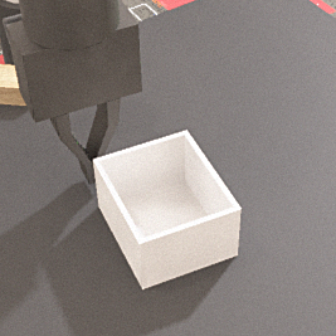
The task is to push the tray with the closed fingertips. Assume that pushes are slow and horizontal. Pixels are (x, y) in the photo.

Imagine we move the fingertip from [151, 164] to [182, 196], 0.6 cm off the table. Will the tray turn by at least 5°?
Yes
